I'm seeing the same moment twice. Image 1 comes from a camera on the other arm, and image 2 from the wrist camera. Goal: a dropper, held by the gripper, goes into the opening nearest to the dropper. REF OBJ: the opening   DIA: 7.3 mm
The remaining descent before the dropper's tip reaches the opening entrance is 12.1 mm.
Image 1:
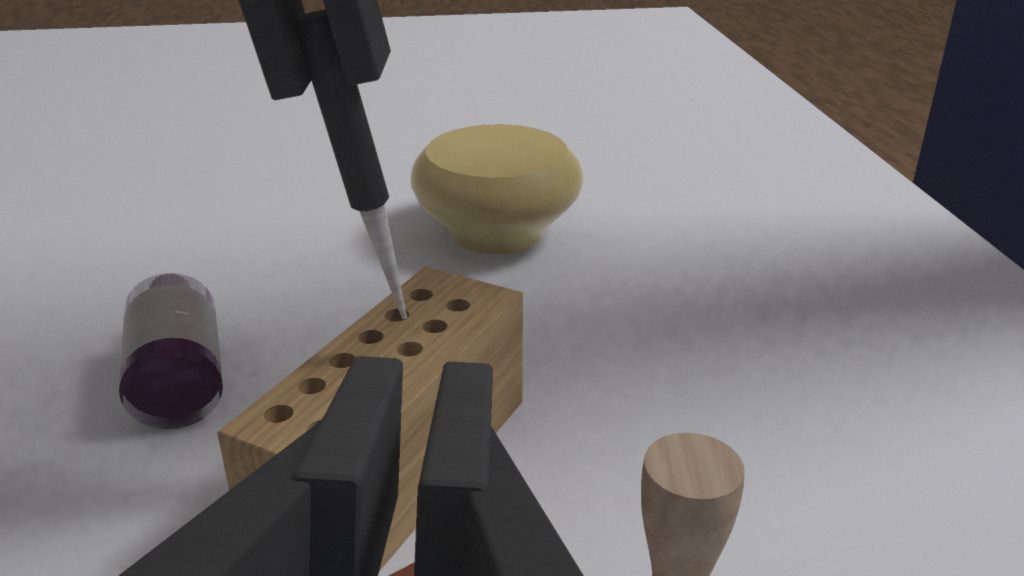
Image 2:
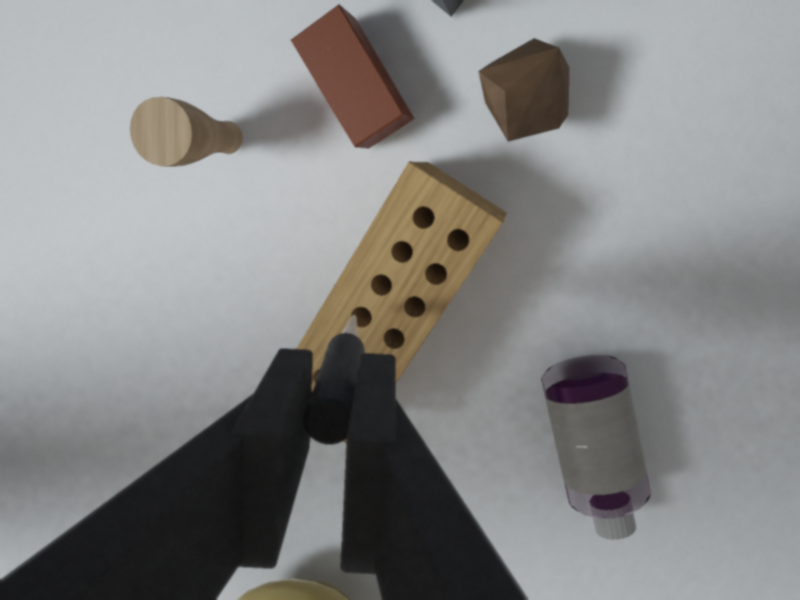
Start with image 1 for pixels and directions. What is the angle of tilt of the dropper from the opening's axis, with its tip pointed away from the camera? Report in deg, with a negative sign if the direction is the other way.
-2
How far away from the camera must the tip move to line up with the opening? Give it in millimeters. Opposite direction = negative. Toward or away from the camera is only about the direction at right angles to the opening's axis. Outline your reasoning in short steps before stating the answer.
Image 1: tip at (404,317), opening at (409,349)
Image 2: tip at (354,317), opening at (361,317)
Let g be the gap along the axis, d the offset away from image 1's camera, and s the offset to the right in image 1
s ≈ -0.8 mm
In image 1 it looks 8.5 mm out along the axis: 0.83 g + 0.56 d = 8.5
In image 2 it looks -1.6 mm across the axis (down is positive): 0.76 d - 0.65 s = -1.6
Solving: g = 12.1 mm, d = -2.8 mm
Answer: 2.8
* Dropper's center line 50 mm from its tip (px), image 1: (353,145)
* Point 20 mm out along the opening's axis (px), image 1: (405,287)
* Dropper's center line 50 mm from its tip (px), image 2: (341,369)
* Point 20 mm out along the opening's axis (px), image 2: (345,331)
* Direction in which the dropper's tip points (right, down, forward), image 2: [-0.01, -0.23, 0.97]
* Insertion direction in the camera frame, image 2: [0.18, -0.20, 0.96]
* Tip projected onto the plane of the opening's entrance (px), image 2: (363,308)
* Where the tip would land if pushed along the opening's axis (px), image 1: (407,354)
